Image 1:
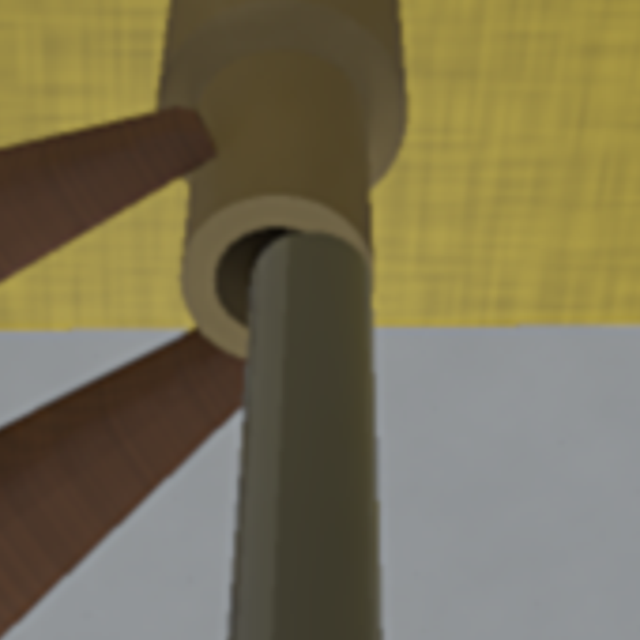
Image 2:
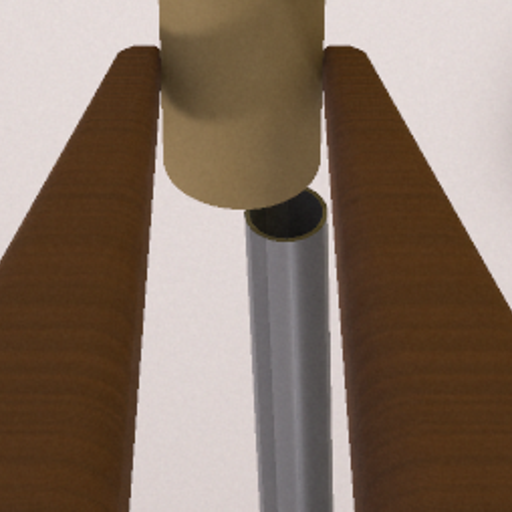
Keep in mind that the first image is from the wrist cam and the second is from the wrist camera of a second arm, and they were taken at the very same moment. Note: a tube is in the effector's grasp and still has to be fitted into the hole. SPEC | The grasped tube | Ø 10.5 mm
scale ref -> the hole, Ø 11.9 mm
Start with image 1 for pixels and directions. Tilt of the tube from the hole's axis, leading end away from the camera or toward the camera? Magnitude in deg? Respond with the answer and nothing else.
Away, 2 degrees
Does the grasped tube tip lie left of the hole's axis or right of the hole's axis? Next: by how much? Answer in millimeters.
Right, 3 mm
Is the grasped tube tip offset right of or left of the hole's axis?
Right
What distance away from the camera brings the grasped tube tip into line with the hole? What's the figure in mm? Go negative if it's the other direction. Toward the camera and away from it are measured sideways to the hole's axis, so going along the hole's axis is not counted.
8
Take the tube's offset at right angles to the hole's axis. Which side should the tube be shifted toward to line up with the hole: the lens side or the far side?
the far side
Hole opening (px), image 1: x=277, y=281
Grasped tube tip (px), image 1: x=312, y=285
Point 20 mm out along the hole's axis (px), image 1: x=274, y=402
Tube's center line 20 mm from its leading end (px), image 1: x=309, y=407
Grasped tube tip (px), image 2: x=285, y=211
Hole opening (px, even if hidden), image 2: x=241, y=155
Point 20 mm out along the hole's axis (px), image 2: x=241, y=290
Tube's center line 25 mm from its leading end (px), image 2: x=291, y=361
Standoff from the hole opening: 14 mm
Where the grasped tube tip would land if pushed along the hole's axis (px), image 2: x=287, y=120
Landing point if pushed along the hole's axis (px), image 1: x=312, y=207
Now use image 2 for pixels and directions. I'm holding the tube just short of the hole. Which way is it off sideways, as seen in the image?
Right.
